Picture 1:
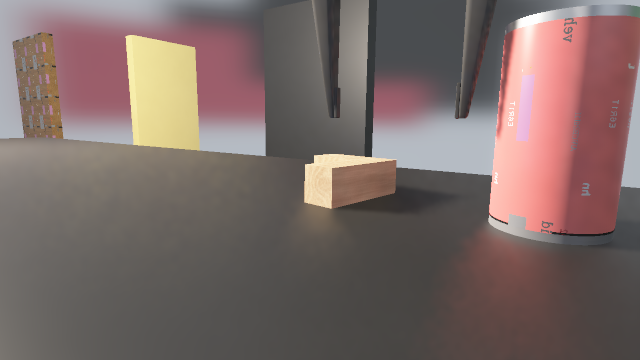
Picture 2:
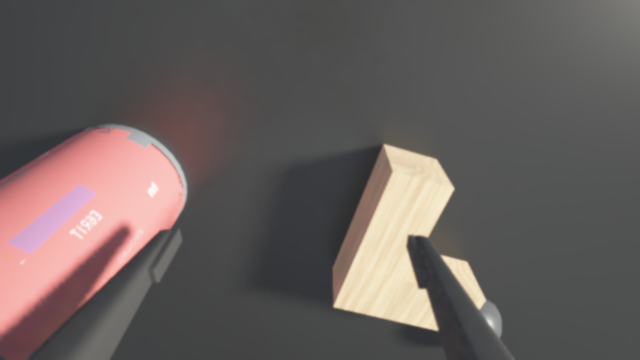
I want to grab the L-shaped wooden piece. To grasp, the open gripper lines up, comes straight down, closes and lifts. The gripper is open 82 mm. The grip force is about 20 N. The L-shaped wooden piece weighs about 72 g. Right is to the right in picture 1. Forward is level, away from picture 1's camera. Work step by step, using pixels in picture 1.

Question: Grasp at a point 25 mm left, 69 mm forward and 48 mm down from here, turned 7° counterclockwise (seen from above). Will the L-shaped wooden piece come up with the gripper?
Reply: Open fingertips: (305, 169) and (393, 175)
Their height above the table: 19 mm
Way in: clear.
The fingers overlap it by 12 mm from their tips.
Width at the pads: 31 mm
Once gripped, the pads press on it about 15° from head-on.
Weight: about 72 g
Center of mass: (348, 176), 13 mm horizontally from the middle of where it's gripped
The pads can hold that.
Answer: Yes
